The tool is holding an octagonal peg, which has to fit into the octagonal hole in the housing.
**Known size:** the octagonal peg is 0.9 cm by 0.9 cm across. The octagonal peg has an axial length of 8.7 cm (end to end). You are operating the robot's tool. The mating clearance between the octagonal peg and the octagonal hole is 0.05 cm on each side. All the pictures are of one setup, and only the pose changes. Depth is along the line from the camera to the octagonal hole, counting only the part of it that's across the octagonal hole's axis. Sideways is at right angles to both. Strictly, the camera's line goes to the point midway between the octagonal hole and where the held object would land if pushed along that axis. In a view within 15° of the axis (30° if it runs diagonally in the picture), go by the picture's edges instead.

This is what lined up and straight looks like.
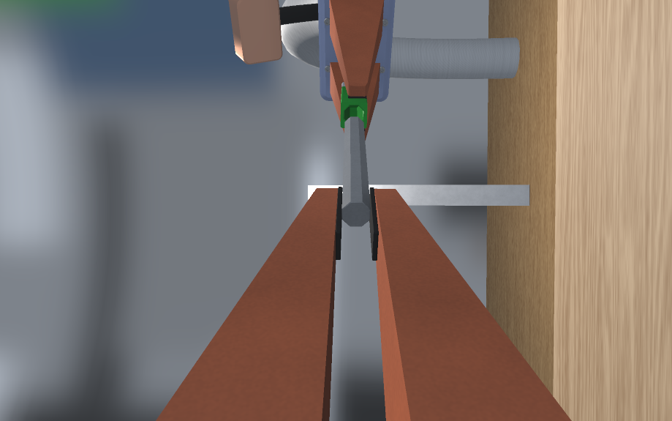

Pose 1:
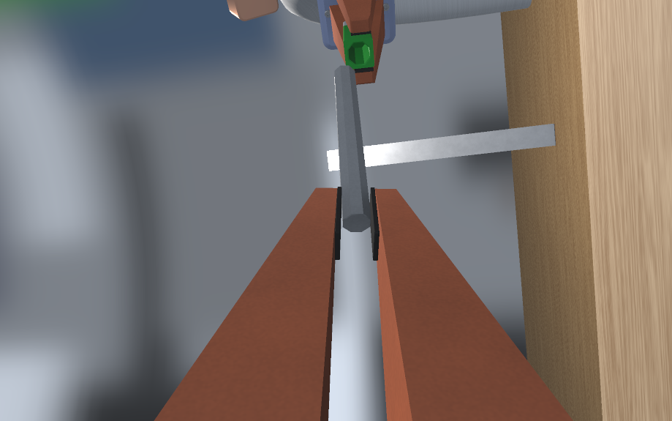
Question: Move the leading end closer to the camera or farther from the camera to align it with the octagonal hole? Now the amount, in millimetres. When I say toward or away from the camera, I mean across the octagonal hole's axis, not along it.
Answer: 4.1 mm closer
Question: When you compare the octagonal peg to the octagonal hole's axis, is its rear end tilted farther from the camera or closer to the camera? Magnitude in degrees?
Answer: 15.0° farther
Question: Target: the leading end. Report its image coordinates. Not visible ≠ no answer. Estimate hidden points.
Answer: (344, 74)
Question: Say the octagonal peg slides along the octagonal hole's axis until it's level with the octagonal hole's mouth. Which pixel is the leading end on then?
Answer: (344, 63)
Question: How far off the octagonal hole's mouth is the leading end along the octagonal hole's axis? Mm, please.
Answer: Hard to tell from nearly end-on: about 4 to 28 mm. A side view would settle it.

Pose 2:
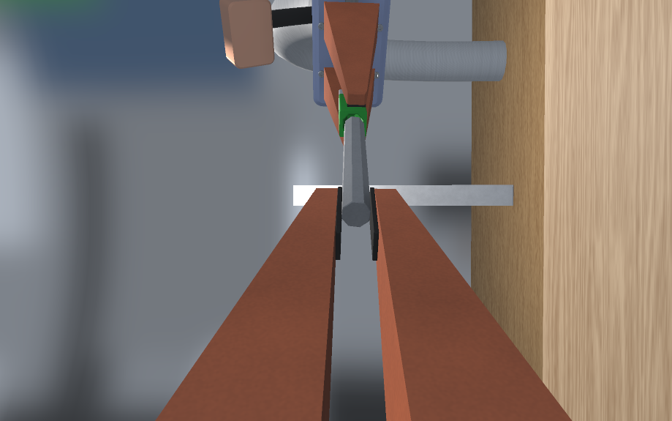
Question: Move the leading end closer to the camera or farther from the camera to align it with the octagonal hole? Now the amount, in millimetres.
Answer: 2.4 mm farther
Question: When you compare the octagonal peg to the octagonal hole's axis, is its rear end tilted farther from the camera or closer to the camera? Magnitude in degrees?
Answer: 0.3° closer
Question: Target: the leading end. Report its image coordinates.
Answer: (354, 125)
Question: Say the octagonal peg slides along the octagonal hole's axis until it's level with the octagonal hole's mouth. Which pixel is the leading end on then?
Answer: (353, 119)
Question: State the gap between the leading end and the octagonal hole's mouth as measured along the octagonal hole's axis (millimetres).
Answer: 9.7

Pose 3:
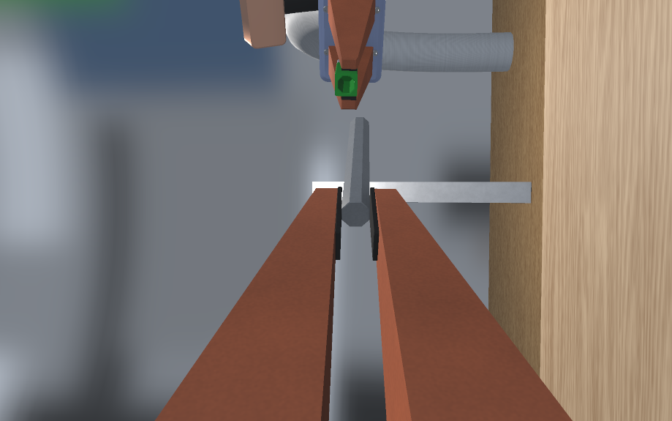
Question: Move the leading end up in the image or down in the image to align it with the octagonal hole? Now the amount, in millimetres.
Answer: 3.9 mm up
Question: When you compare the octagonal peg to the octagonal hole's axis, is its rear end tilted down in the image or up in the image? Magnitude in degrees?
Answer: 0.0°
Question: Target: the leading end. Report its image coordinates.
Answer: (359, 125)
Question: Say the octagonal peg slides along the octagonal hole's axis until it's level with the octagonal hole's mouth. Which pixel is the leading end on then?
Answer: (358, 91)
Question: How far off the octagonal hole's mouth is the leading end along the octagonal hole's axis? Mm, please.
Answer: Hard to tell from nearly end-on: about 50 to 79 mm. A side view would settle it.

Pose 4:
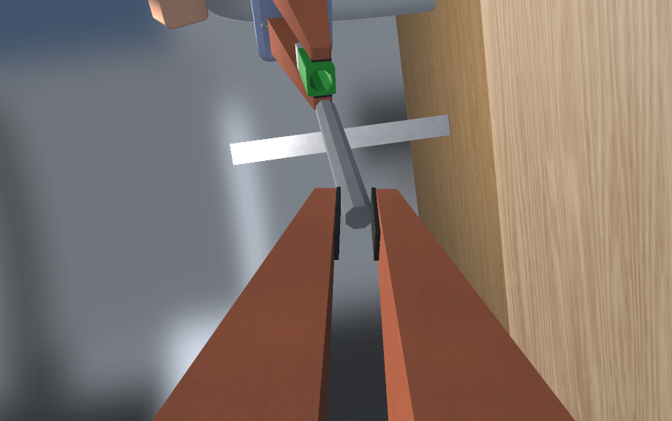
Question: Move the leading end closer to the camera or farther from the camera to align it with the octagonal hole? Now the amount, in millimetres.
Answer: 10.0 mm closer
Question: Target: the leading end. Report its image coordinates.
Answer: (325, 108)
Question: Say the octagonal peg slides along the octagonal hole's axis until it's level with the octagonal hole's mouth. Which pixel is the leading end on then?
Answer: (322, 102)
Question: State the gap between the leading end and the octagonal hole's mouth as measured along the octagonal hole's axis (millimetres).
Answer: 7.5

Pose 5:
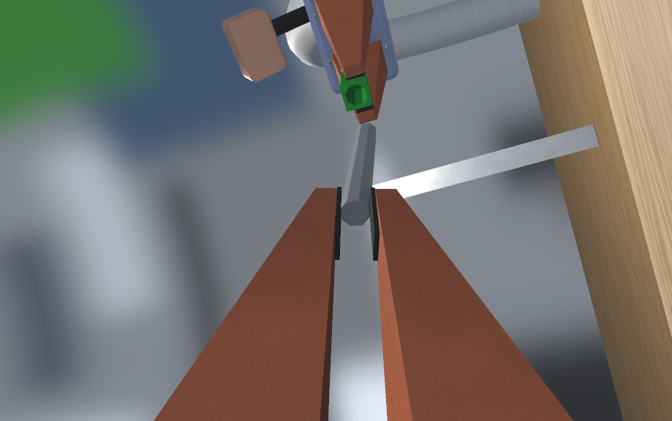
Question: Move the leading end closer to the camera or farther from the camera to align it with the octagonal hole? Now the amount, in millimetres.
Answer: 13.9 mm closer
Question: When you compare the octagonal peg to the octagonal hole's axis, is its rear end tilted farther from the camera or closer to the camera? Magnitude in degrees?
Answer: 2.6° closer
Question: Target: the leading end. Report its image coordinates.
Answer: (366, 131)
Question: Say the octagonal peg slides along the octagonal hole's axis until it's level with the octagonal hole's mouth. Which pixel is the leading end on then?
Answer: (365, 121)
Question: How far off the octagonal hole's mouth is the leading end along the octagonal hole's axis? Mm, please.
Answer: Hard to tell from nearly end-on: about 3 to 27 mm. A side view would settle it.

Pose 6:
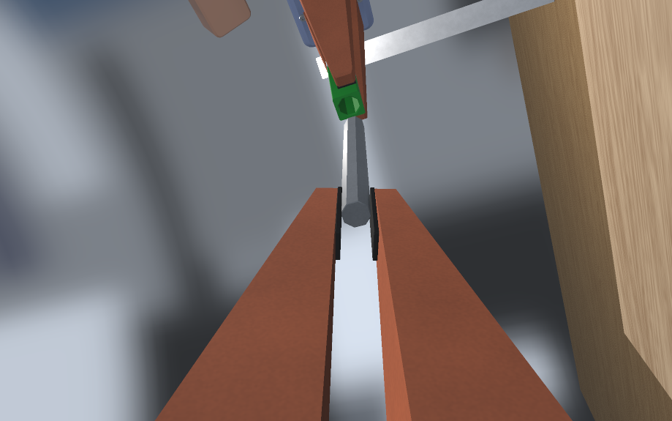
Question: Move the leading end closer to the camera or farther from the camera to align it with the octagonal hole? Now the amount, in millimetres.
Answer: 2.5 mm closer
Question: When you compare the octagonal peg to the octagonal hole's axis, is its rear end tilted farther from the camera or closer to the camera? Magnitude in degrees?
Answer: 18.0° closer
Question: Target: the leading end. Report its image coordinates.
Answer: (354, 125)
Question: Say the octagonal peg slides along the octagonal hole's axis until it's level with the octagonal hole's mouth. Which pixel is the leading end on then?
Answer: (350, 110)
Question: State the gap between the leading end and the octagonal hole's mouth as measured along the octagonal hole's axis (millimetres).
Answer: 13.3

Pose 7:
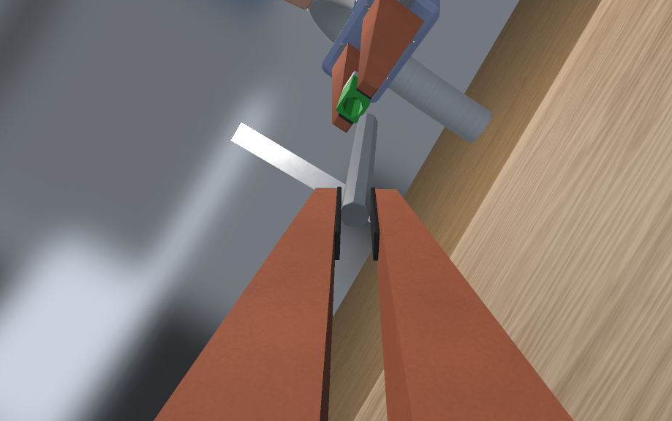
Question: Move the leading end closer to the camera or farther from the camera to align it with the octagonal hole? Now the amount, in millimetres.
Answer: 3.1 mm farther
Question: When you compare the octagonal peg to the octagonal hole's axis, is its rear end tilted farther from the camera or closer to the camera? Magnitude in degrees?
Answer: 0.0°
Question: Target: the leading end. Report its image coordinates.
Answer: (367, 122)
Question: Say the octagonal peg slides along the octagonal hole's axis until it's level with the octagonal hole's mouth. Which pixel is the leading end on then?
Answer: (370, 104)
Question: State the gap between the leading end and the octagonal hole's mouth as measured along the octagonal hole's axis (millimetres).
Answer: 28.3
